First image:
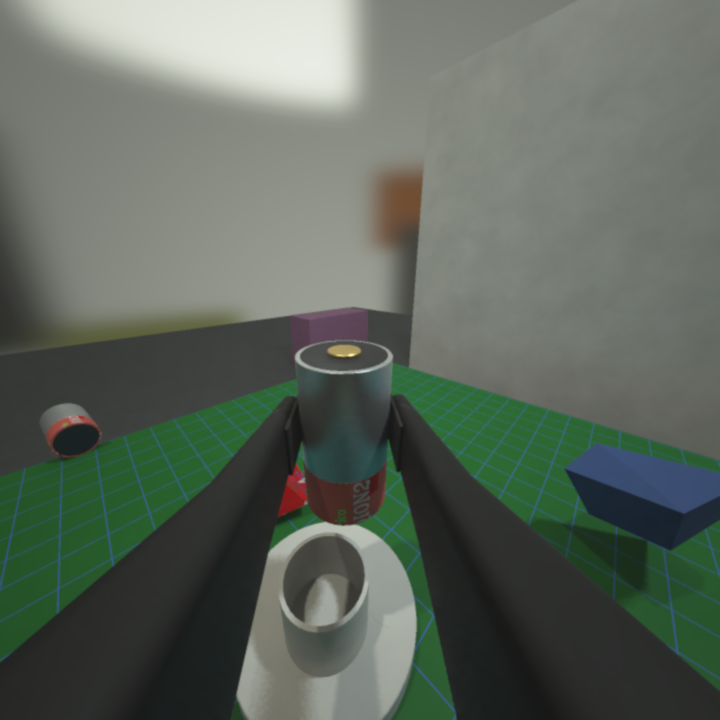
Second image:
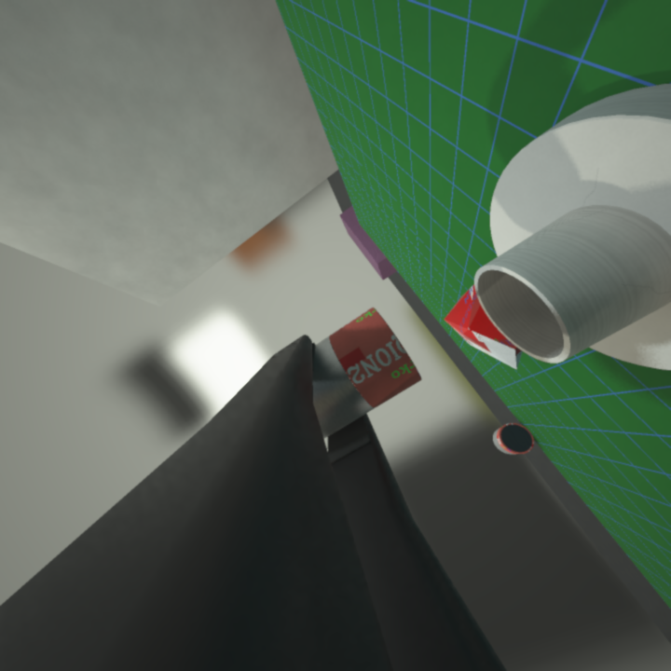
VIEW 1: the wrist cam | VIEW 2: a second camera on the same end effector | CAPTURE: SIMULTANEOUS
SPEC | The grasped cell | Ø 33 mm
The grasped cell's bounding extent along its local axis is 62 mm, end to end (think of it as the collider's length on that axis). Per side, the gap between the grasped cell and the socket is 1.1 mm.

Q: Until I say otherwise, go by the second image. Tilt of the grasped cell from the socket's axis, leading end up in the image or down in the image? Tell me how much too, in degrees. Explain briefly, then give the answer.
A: Leading end at (396, 342)
30 mm back along its center line: (332, 383)
If it were straight, that would be at (332, 382)
The difference has a component of 0.9 px down in the image
At about 2.52 px/mm, that's 0.9 / 2.52 = 0.4 mm
Its back end leans asin(0.4 / 30) = 1° that way, so its leading end points up in the image
Answer: Up, 1 degree

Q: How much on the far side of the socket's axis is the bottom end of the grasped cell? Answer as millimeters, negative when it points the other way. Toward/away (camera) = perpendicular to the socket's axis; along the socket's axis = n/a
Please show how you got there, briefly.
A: The second image: leading end at (396, 342), socket at (514, 314)
The first image: leading end at (346, 489), socket at (324, 574)
Let g be the gap along the axis, d the offset away from the second image's camera, and s the offset downward in the second image
s ≈ -12.9 mm
In the second image it looks 35.3 mm out along the axis: 0.91 g + 0.41 d + 0.03 s = 35.3
In the first image it looks 26.4 mm out along the axis: 0.53 g + 0.78 d - 0.32 s = 26.4
Solving: g = 38.0 mm, d = 2.7 mm
Answer: +2.7

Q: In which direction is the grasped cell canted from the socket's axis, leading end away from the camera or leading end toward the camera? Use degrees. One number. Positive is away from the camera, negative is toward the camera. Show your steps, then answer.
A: If it were straight, the grasped cell would be seen about 88° from end-on
It's seen about 86° from end-on
Its back end leans 88 - 86 = 2° toward the camera, so its leading end points away from the camera
Answer: +2
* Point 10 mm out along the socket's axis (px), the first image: (323, 558)
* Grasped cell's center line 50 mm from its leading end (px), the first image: (344, 382)
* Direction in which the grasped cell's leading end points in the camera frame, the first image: [-0.01, 0.94, 0.35]
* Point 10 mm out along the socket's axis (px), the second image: (487, 330)
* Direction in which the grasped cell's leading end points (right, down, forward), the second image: [0.83, -0.55, -0.12]
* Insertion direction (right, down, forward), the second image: [0.83, -0.54, -0.15]
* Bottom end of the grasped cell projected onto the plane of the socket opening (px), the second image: (486, 286)
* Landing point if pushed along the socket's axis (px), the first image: (346, 552)

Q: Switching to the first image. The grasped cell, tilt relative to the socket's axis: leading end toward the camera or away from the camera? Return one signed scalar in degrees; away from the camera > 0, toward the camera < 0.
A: +1

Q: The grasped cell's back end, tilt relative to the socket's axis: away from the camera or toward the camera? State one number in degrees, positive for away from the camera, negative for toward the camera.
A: -1

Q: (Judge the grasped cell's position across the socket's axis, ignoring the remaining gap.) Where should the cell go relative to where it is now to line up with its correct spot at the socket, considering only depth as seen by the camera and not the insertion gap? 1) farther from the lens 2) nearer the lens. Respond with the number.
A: 2

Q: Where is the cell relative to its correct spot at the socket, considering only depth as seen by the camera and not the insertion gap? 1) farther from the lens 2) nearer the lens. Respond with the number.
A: 1
